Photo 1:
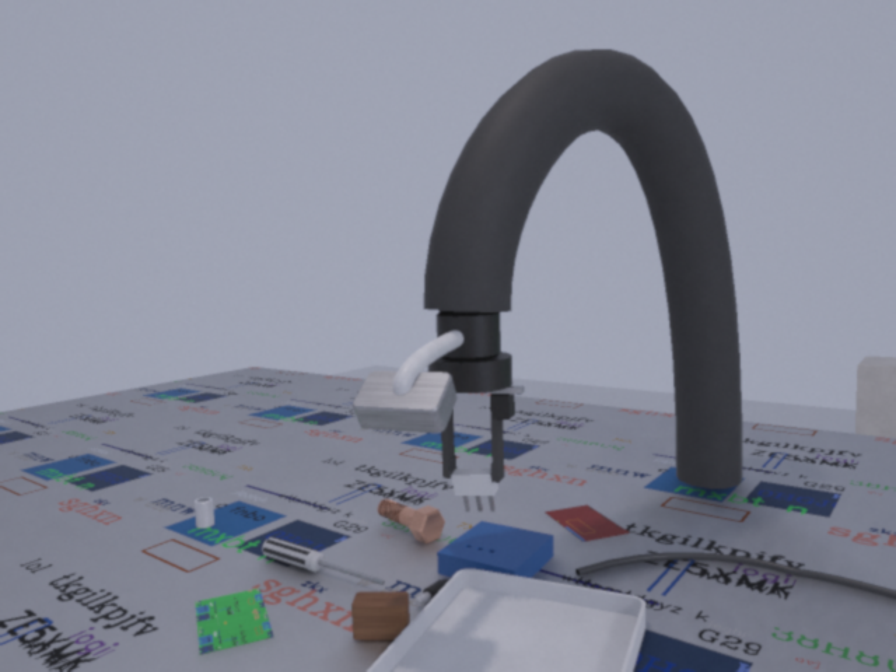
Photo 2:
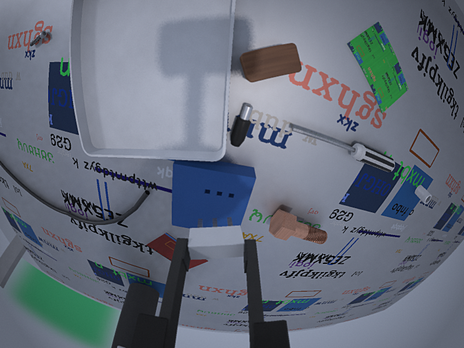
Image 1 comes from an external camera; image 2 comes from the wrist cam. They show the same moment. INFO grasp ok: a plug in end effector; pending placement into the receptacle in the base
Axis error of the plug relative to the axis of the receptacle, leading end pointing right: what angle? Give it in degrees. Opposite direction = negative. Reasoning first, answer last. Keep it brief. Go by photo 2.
Leading end at [214, 219]
30 mm back along its center line: [216, 243]
If it were straight, that would be at [212, 248]
The difference has a component of 3.6 px right
At about 1.41 px/mm, that's 3.6 / 1.41 = 2.6 mm
Its tail end leans asin(2.6 / 30) = 5° that way, so its leading end points left
Answer: -5
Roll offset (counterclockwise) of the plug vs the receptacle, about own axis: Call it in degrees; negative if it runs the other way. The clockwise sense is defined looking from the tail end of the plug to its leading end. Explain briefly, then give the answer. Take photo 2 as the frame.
Across its leading end, its midline runs from [198, 220] to [231, 218]
Matched to the receptacle, that would run from [198, 217] to [230, 221]
So it's rolled about 11° counterclockwise
Answer: 11
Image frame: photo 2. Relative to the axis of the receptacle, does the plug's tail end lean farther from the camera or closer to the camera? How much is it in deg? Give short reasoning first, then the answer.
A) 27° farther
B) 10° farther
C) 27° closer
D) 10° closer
Leading end at [214, 219]
30 mm back along its center line: [216, 243]
If it were straight, that would be at [212, 248]
The difference has a component of 4.5 px closer to the camera
At about 0.83 px/mm, that's 4.5 / 0.83 = 5.4 mm
Its tail end leans asin(5.4 / 30) = 10° that way, so its leading end points farther from the camera
Answer: D
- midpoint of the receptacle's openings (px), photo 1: [479, 548]
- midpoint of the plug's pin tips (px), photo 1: [480, 510]
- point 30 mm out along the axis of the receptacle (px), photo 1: [478, 516]
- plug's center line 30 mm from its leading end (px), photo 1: [474, 480]
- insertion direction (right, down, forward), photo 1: [0.04, 0.99, 0.12]
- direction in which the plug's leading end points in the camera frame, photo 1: [0.20, 0.95, 0.23]
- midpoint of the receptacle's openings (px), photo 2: [219, 194]
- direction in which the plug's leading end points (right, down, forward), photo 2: [-0.11, -0.36, 0.93]
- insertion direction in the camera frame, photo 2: [0.00, -0.52, 0.86]
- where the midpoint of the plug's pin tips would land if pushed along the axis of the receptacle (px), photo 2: [217, 193]
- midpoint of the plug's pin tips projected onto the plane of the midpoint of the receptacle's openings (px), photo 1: [481, 548]
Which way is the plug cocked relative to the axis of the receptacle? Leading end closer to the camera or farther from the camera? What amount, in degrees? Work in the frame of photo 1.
farther, 7°
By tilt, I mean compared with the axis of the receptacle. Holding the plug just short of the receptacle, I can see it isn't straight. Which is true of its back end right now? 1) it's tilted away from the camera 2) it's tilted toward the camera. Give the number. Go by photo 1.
2
